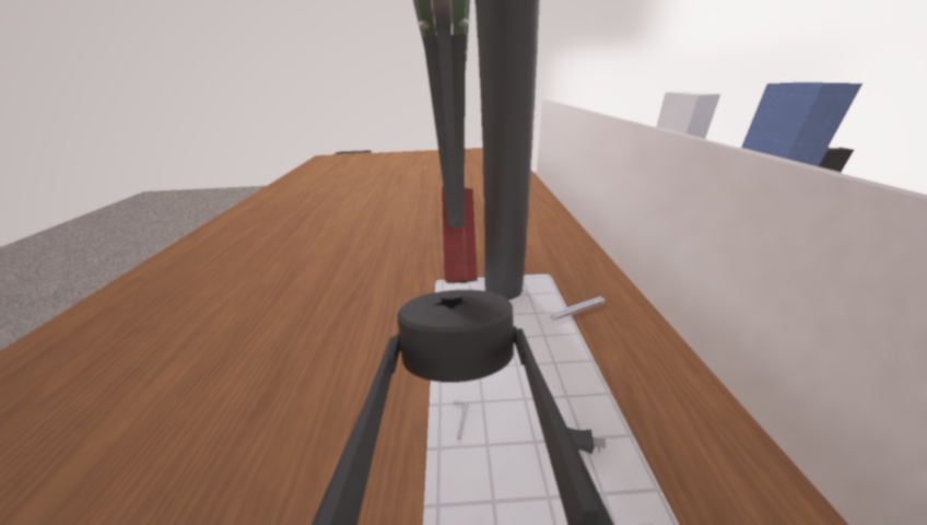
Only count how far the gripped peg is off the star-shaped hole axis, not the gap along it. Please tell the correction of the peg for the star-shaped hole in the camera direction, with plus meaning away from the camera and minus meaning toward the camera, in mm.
-5.8 mm
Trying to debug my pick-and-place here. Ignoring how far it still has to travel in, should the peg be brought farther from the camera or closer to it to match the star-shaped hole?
Closer
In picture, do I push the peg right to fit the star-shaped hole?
No
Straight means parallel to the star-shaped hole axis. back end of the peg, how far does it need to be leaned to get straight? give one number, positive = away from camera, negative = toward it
-22°
